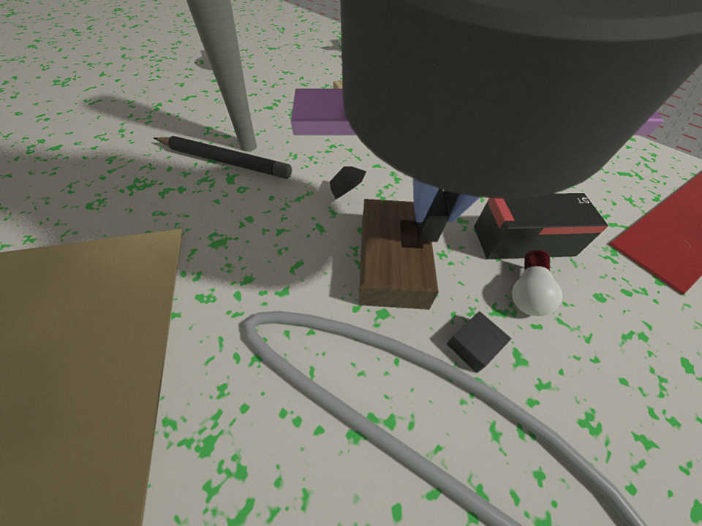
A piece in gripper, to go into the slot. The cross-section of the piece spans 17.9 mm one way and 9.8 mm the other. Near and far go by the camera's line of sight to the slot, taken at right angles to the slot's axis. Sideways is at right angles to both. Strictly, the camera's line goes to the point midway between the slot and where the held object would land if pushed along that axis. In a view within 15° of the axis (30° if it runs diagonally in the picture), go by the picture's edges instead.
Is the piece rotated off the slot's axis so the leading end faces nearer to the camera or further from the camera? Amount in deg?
further, 6.8°
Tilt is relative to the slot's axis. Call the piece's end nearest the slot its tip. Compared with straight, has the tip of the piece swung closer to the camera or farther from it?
farther
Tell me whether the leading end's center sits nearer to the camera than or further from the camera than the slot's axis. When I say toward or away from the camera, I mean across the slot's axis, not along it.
further
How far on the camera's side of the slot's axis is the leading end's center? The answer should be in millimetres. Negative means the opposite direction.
-3.7
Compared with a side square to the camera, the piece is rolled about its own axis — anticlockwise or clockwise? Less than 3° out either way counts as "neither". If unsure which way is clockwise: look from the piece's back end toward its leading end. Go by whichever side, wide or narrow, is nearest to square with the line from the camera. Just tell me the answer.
anticlockwise
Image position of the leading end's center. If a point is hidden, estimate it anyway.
(425, 228)
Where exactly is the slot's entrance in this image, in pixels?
(411, 233)
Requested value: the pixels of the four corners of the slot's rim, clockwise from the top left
(399, 219), (420, 220), (423, 248), (401, 247)
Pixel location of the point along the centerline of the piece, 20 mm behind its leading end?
(434, 203)
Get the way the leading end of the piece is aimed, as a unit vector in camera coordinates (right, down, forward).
[0.00, 0.48, 0.88]
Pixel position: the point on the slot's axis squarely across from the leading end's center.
(412, 230)
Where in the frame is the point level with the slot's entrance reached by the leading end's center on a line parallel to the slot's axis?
(424, 232)
